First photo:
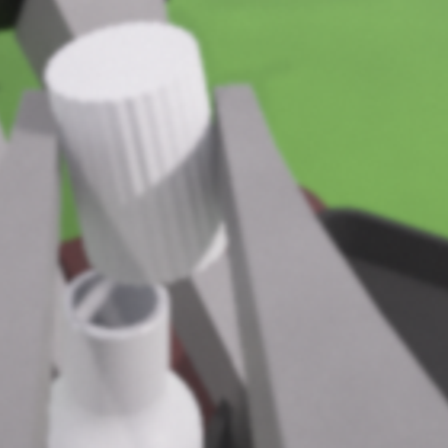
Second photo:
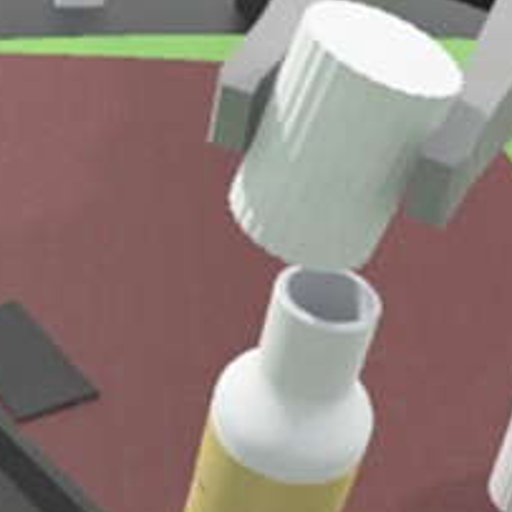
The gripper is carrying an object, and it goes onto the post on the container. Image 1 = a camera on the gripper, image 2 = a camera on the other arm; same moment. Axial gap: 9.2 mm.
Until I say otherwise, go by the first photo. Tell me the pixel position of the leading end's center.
(158,236)
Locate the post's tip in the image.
(114,299)
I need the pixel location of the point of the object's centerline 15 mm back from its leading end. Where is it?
(137,135)
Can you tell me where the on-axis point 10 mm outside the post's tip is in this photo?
(113,233)
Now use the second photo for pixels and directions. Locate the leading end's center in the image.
(302,220)
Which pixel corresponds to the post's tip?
(329,294)
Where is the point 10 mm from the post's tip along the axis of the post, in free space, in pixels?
(347,230)
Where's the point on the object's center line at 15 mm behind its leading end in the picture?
(348,123)
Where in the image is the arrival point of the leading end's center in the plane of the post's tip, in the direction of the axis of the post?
(286,278)
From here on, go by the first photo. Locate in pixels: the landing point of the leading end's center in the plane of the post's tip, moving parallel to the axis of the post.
(159,296)
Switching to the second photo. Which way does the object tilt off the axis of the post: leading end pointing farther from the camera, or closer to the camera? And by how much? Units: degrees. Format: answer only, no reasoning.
2° farther
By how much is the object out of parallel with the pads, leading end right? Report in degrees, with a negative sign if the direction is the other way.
-10
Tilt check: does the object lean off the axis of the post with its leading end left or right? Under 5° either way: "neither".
left
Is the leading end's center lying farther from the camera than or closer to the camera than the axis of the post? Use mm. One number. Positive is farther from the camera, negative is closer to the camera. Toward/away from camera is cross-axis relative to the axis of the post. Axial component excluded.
+1
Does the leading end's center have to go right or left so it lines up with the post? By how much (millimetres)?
6 mm right
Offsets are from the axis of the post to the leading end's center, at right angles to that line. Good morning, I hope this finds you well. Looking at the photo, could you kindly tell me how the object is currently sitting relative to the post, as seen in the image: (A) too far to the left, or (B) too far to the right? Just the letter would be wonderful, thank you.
A
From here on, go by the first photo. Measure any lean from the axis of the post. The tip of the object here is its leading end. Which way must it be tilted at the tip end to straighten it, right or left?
left
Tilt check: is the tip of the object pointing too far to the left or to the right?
right
